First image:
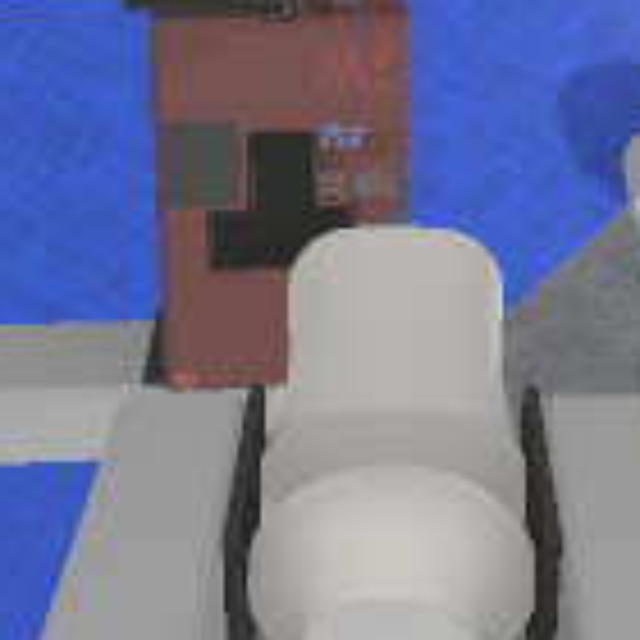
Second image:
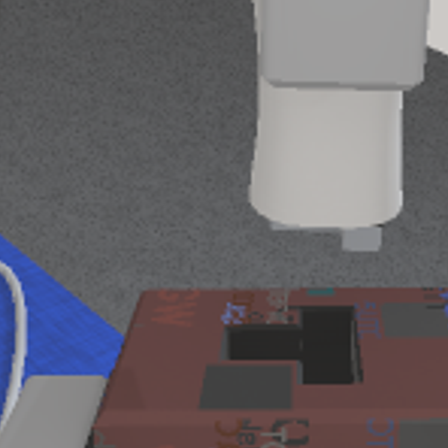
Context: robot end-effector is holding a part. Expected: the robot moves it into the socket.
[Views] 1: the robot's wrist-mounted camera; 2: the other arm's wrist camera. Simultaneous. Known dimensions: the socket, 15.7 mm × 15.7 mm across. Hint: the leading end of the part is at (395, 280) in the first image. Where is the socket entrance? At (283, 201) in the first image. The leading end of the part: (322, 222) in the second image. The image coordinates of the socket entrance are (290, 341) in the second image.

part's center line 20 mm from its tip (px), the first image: (394, 405)
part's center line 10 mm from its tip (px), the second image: (326, 154)
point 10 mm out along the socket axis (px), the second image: (289, 267)
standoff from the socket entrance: 11 mm
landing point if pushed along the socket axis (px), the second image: (323, 293)
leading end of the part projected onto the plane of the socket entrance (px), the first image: (386, 232)

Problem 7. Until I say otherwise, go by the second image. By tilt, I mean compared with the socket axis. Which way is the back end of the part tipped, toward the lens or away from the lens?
Toward the lens

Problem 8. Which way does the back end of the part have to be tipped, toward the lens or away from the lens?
Away from the lens

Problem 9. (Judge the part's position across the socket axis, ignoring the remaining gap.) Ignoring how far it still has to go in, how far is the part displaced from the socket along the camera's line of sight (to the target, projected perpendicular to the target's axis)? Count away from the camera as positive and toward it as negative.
+11 mm

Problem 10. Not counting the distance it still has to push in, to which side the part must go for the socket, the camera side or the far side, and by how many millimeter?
To the camera side, 11 mm.

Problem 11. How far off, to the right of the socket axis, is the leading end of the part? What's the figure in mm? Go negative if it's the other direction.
4

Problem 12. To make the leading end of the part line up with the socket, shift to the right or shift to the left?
left

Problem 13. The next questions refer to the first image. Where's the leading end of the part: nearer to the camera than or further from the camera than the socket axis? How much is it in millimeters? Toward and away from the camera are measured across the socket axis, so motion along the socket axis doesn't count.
5 mm further
